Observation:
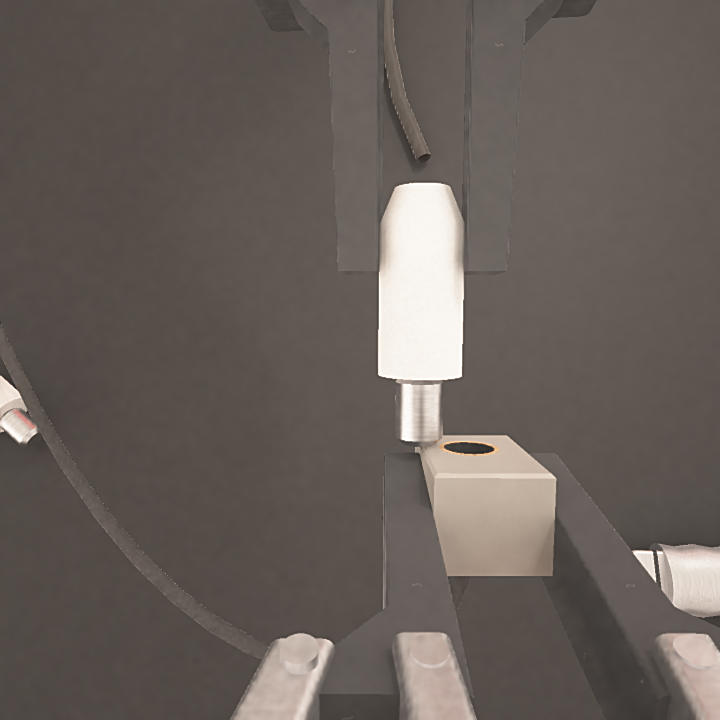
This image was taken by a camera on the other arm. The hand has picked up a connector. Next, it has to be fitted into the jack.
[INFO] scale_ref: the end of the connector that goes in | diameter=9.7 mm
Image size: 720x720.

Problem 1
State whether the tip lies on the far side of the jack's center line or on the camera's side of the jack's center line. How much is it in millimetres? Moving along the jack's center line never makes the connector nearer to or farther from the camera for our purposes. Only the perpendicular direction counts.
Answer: far side, 0.3 mm
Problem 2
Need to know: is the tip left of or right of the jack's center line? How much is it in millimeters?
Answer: left, 10.0 mm
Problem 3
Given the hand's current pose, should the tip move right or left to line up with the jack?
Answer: right
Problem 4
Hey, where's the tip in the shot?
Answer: x=418, y=443
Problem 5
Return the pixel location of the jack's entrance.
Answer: x=468, y=448
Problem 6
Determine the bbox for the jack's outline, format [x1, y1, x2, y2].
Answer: [443, 442, 494, 454]
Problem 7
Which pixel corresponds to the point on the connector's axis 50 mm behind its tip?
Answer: x=422, y=191
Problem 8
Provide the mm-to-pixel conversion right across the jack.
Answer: 5.1
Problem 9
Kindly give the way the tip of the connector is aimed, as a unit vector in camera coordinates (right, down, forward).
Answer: [0.00, 1.00, 0.10]
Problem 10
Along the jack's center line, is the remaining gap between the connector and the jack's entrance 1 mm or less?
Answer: yes
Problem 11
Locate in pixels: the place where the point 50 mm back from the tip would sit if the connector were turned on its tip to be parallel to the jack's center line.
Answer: x=422, y=191
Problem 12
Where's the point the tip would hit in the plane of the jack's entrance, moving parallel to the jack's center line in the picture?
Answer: x=418, y=445
